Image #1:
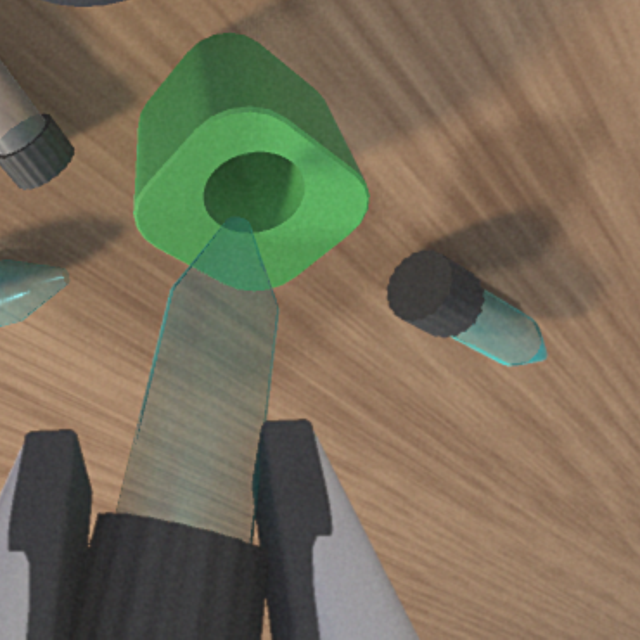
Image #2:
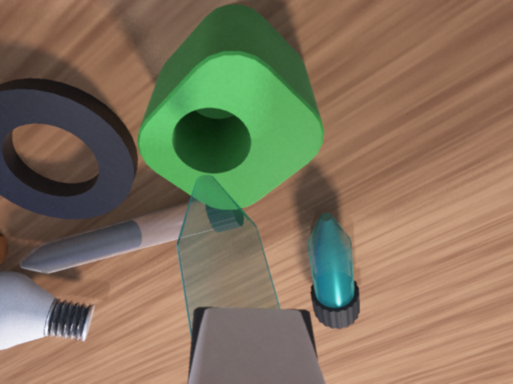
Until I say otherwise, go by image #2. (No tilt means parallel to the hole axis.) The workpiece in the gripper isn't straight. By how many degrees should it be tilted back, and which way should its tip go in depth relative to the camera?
14°, tip away from the camera
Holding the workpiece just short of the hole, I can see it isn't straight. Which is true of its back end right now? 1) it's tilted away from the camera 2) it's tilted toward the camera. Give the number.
1
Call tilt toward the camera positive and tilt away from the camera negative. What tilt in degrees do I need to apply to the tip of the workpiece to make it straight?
-14°
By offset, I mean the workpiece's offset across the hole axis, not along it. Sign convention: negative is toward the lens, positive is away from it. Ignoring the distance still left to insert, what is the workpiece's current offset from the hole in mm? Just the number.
4
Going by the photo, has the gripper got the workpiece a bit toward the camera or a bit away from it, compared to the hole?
A bit away from the camera, 4 mm.
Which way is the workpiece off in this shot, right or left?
It's off to the left.
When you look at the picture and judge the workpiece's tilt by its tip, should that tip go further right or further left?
The tip should go further right.
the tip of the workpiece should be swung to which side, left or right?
right
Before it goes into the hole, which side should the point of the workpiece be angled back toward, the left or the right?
It should be angled back toward the right.
